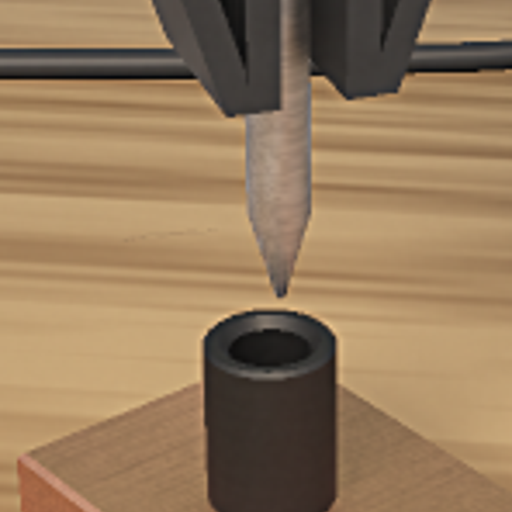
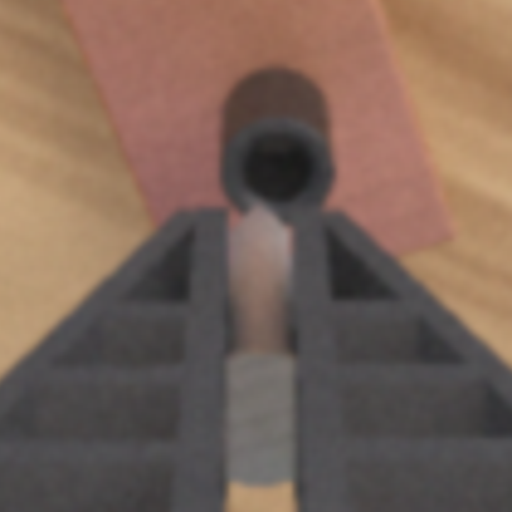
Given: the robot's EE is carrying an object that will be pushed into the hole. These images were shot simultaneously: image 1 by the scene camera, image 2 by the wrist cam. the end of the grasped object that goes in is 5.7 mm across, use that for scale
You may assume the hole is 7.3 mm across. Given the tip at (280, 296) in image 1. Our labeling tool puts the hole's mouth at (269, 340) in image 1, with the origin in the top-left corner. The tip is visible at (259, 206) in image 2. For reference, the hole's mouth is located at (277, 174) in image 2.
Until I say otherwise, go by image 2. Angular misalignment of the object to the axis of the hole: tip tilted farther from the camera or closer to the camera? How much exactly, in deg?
0.0°

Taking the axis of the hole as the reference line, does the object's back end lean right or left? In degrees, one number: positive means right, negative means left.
0.0

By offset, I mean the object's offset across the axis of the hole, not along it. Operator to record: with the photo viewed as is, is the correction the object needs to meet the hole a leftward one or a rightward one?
Rightward

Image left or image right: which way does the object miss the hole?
Image left

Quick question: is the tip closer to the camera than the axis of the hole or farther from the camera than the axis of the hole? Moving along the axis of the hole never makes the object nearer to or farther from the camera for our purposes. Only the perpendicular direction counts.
Farther

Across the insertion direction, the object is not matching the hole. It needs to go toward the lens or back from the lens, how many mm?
Toward the lens, 2 mm.

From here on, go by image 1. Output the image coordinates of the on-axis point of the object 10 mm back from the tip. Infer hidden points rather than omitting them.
(278, 195)

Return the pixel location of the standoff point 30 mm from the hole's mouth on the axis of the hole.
(263, 23)

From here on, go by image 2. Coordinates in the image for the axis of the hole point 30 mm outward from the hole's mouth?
(280, 301)

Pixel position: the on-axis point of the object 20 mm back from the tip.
(260, 290)

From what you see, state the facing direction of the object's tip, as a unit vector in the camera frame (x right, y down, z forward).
[0.00, -0.43, 0.90]

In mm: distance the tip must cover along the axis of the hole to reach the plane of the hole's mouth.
3 mm

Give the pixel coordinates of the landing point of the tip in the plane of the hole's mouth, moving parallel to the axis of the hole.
(259, 195)

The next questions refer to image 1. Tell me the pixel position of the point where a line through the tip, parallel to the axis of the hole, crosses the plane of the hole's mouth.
(281, 324)

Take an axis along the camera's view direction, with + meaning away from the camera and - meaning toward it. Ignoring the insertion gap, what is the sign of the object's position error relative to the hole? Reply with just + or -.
+

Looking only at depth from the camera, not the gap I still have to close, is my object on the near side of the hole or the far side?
It's on the far side.
